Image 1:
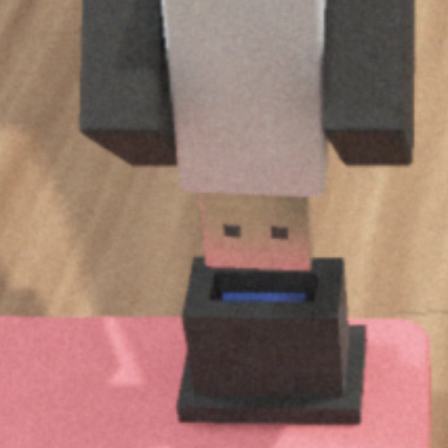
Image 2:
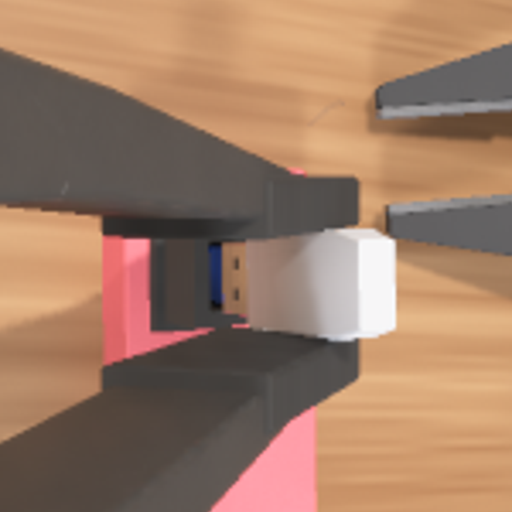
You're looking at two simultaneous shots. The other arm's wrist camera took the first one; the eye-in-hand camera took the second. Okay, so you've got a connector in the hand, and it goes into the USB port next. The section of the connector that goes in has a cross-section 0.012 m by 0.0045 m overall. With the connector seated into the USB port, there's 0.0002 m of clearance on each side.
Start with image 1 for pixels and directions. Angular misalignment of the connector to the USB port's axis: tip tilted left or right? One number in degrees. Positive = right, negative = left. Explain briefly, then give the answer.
Tip at (260, 257)
30 mm back along its center line: (247, 35)
If it were straight, that would be at (233, 36)
The difference has a component of 14.0 px right
At about 9.86 px/mm, that's 14.0 / 9.86 = 1.4 mm
Its tail end leans asin(1.4 / 30) = 3° that way, so its tip points left
Answer: -3
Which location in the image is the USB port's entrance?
(263, 286)
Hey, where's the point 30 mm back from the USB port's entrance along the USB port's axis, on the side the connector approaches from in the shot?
(238, 73)
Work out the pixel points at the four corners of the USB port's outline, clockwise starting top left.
(213, 272), (318, 272), (315, 301), (208, 300)
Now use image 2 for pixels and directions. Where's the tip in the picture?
(233, 277)
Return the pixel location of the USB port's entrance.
(222, 275)
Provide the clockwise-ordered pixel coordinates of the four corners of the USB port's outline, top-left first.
(208, 240), (234, 239), (235, 310), (209, 311)
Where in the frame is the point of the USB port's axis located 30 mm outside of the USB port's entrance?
(305, 288)
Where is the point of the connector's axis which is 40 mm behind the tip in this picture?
(354, 283)
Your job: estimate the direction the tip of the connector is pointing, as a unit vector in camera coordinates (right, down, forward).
[-0.50, 0.05, 0.87]
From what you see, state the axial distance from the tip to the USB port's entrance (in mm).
4.6 mm
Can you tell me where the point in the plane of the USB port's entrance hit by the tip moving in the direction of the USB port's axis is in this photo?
(222, 275)
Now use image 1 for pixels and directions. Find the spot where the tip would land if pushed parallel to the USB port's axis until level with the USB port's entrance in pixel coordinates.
(263, 286)
